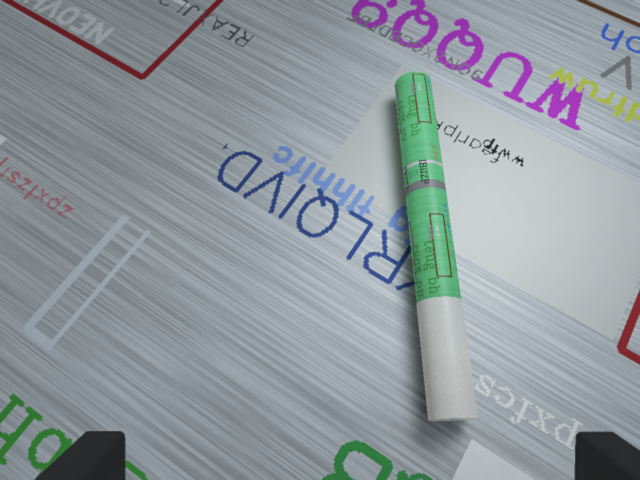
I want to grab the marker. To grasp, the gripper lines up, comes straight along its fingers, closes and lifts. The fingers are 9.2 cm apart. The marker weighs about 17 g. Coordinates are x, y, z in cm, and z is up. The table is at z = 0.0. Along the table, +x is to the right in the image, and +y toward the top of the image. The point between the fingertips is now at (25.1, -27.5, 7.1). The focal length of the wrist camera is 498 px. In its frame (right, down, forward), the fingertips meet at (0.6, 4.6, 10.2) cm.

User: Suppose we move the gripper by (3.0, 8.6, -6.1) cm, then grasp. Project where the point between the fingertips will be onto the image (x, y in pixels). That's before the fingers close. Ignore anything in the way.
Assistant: (411, 217)

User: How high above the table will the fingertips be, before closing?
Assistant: 1.1 cm

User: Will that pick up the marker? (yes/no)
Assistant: yes
